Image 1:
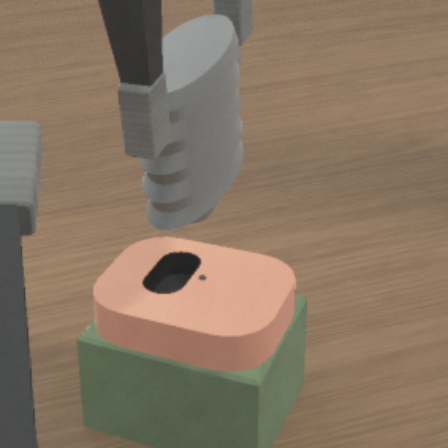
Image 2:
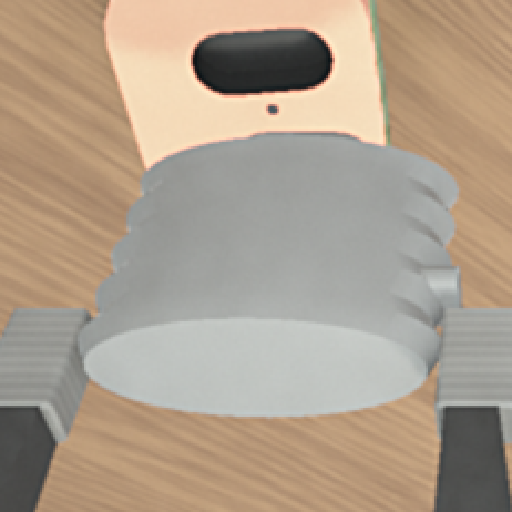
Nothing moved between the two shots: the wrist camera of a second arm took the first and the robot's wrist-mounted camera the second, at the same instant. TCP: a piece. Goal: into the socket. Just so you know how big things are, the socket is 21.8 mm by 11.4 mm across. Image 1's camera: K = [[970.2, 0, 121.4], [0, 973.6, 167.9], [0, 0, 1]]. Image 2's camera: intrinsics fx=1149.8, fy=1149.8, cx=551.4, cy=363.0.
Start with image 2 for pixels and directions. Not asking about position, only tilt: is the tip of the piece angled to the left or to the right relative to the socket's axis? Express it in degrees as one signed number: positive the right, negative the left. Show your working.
Tip at (306, 160)
30 mm back along its center line: (273, 300)
If it were straight, that would be at (306, 298)
The difference has a component of 33.3 px to the left
At about 7.9 px/mm, that's 33.3 / 7.9 = 4.2 mm
Its back end leans asin(4.2 / 30) = 8° that way, so its tip points to the right
=> 8

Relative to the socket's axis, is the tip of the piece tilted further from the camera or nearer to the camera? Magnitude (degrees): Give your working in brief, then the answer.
Tip at (306, 160)
30 mm back along its center line: (273, 300)
If it were straight, that would be at (306, 298)
The difference has a component of 4.8 px further from the camera
At about 5.66 px/mm, that's 4.8 / 5.66 = 0.8 mm
Its back end leans asin(0.8 / 30) = 2° that way, so its tip points nearer to the camera
=> nearer, 2°

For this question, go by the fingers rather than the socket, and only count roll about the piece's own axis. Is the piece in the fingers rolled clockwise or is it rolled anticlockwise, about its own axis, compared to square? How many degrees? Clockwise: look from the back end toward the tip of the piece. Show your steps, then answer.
Across its tip, its midline runs from (239, 160) to (374, 160)
Square in the fingers, that would run from (239, 160) to (374, 160)
So it's rolled about 0°
=> 0°

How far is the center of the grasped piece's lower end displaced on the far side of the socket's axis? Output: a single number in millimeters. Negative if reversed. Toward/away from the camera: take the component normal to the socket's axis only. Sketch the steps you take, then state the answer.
Image 2: tip at (306, 160), socket at (263, 62)
Image 1: tip at (198, 200), socket at (172, 271)
Let g be the gap along the axis, d the offset away from image 2's camera, and s the offset to the right in image 2
s ≈ 6.8 mm
In image 2 it looks 13.3 mm out along the axis: 0.53 g + 0.85 d - 0.03 s = 13.3
In image 1 it looks 18.0 mm out along the axis: 0.85 g - 0.3 d + 0.43 s = 18.0
Solving: g = 19.1 mm, d = 4.0 mm
=> 4.0
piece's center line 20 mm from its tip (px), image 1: (192, 134)
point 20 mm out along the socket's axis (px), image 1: (170, 204)
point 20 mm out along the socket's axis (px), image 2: (259, 137)
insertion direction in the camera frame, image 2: [-0.14, -0.72, 0.68]
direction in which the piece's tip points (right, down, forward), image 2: [0.00, -0.73, 0.69]
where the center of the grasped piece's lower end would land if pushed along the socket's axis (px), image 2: (307, 88)
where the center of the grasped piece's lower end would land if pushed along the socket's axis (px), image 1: (199, 264)
